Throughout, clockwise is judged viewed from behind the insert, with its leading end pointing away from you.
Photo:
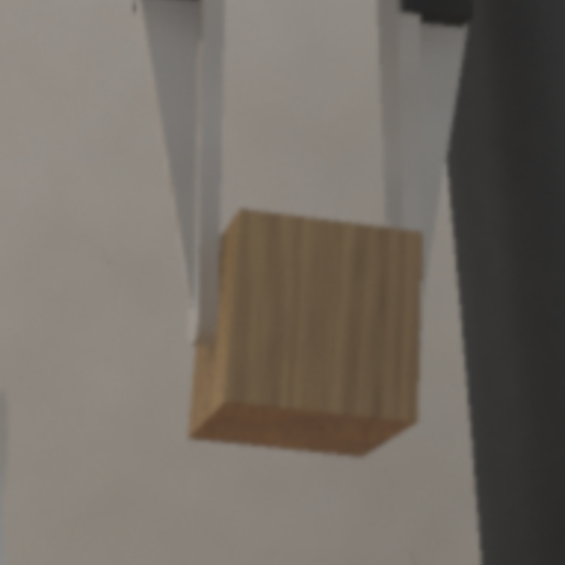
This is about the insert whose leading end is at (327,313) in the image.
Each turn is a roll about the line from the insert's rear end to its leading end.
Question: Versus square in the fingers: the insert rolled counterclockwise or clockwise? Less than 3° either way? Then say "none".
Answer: counterclockwise
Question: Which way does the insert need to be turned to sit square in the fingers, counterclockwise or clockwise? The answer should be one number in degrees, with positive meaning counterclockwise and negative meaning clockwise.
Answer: -3.8
